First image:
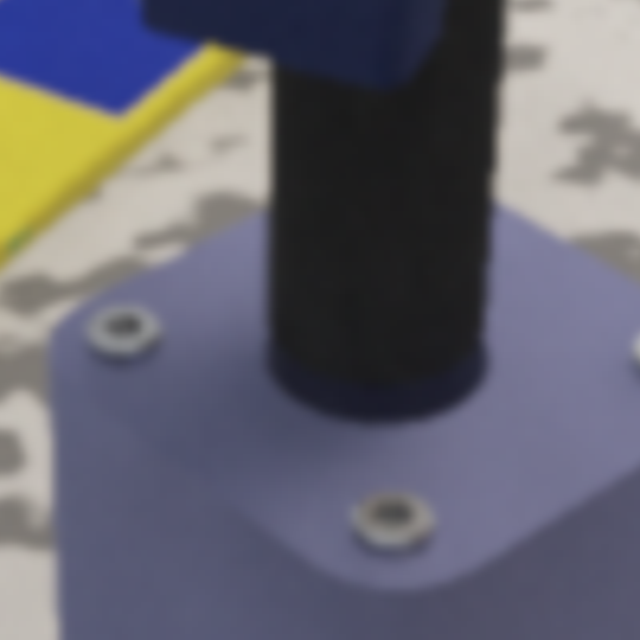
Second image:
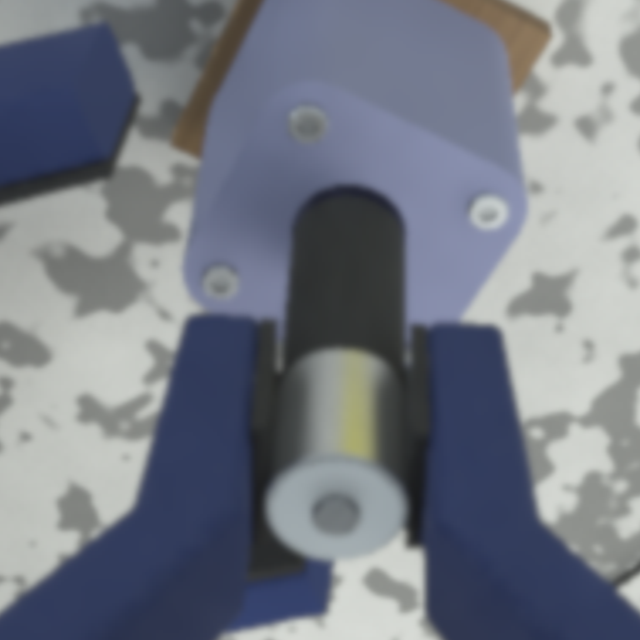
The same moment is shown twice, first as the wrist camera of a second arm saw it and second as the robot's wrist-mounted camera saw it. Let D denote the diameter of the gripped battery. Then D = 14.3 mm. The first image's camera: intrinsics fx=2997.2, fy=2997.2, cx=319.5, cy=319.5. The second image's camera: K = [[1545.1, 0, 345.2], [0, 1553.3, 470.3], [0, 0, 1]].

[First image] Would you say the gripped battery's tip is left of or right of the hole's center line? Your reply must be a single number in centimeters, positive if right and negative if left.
-0.02
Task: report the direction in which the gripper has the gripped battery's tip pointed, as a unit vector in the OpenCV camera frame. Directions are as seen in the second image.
[0.02, -0.64, 0.77]
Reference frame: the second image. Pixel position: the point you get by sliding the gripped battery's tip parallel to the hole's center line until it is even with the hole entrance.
[348, 234]
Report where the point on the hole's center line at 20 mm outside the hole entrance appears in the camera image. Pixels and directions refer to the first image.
[389, 94]
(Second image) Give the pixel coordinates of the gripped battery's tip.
[348, 245]
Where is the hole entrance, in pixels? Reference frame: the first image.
[377, 355]
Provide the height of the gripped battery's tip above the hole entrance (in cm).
0.26 cm
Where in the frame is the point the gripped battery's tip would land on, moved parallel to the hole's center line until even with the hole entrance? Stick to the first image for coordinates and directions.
[374, 354]
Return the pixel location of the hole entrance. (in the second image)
[348, 235]
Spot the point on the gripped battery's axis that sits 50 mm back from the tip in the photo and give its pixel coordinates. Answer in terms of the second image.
[336, 511]
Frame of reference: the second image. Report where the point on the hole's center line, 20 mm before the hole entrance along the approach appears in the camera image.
[346, 326]
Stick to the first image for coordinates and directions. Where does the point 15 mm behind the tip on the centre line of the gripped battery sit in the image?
[384, 127]
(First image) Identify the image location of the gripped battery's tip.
[375, 322]
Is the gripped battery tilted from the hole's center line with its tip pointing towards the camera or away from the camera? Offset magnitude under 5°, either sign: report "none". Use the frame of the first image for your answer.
none
